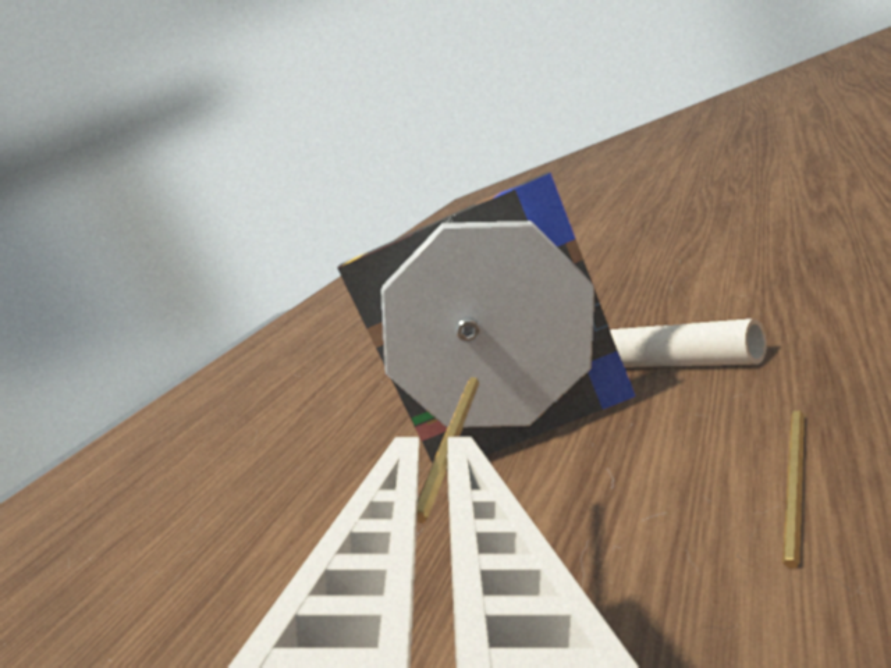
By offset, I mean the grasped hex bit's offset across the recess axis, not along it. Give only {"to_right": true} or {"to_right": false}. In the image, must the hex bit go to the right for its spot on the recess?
{"to_right": true}
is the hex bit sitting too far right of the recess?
no
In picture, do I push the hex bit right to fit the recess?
Yes
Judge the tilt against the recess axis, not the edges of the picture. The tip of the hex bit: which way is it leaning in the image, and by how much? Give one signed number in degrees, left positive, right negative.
-14°
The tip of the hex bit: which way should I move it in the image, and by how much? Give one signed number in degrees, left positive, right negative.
14°
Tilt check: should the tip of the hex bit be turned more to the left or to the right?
left
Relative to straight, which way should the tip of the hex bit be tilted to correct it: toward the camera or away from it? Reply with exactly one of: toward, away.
away
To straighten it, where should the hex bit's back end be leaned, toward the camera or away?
It should be leaned toward the camera.
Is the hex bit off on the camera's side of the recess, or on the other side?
the other side
